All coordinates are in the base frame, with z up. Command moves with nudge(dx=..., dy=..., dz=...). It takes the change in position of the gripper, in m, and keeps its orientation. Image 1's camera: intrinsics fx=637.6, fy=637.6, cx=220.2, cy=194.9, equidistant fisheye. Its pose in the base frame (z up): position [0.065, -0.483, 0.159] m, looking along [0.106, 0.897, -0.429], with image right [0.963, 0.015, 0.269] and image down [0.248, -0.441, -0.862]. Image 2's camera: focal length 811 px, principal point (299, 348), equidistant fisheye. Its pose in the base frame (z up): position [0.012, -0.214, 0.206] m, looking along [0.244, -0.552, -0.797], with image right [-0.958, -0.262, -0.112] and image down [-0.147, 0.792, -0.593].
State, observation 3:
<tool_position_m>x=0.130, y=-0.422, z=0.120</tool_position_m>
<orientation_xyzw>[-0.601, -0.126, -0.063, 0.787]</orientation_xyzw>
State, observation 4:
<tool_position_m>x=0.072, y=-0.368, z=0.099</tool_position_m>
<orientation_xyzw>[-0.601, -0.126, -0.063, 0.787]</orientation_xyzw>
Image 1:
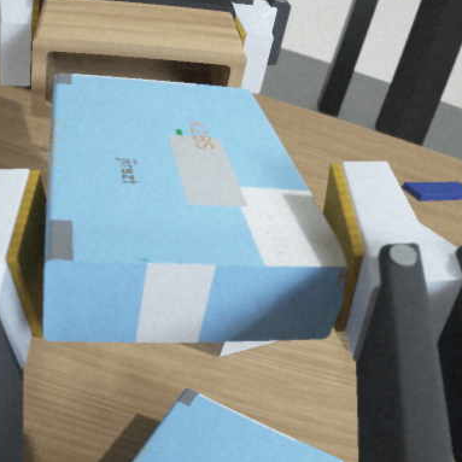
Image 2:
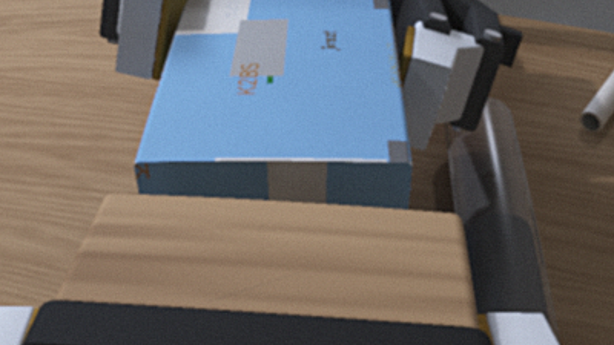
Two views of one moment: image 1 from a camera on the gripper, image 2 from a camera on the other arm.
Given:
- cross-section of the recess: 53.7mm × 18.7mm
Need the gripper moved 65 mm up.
nudge(dx=0.000, dy=0.000, dz=0.065)
